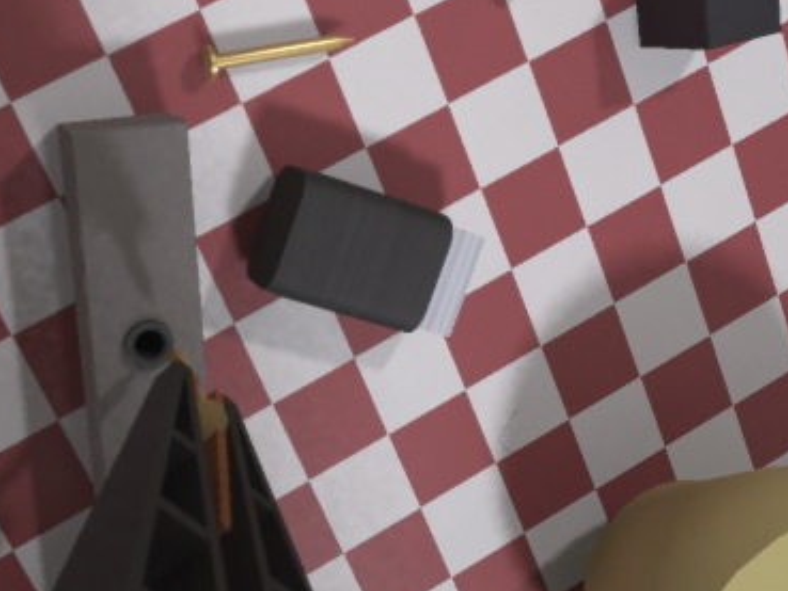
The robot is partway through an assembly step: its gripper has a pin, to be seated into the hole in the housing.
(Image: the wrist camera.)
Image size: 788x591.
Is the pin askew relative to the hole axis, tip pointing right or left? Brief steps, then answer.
Tip at (172, 348)
30 mm back along its center line: (204, 420)
If it were straight, that would be at (219, 410)
The difference has a component of 15.1 px left
At about 6.35 px/mm, that's 15.1 / 6.35 = 2.4 mm
Its back end leans asin(2.4 / 30) = 5° that way, so its tip points right
=> right
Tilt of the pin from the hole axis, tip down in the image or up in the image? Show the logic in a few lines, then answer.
Tip at (172, 348)
30 mm back along its center line: (204, 420)
If it were straight, that would be at (219, 410)
The difference has a component of 8.7 px down in the image
At about 6.21 px/mm, that's 8.7 / 6.21 = 1.4 mm
Its back end leans asin(1.4 / 30) = 3° that way, so its tip points up in the image
=> up
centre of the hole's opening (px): (150, 346)
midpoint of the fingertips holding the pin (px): (196, 390)
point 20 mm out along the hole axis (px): (176, 383)
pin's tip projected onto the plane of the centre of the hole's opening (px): (164, 338)
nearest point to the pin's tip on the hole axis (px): (157, 356)
